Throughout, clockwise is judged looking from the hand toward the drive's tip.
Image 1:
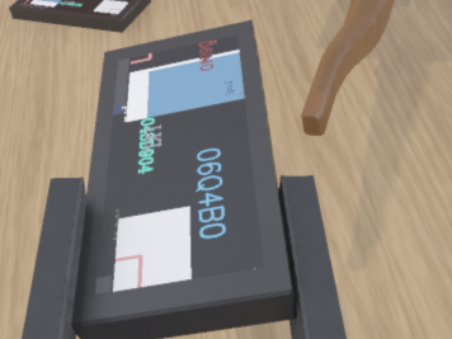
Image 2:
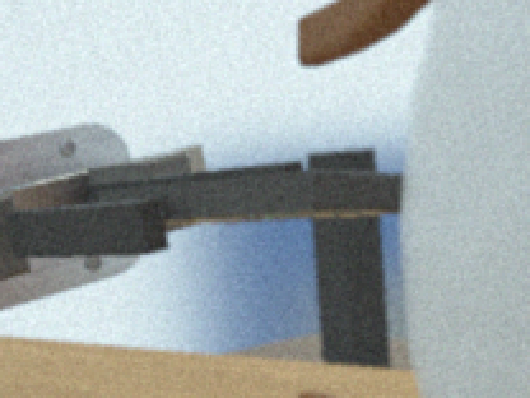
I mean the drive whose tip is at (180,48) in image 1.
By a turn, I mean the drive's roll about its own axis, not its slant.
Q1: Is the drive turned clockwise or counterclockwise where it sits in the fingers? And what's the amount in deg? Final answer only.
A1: Counterclockwise, 13°
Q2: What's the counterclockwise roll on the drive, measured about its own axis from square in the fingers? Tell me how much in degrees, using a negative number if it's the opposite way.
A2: 13
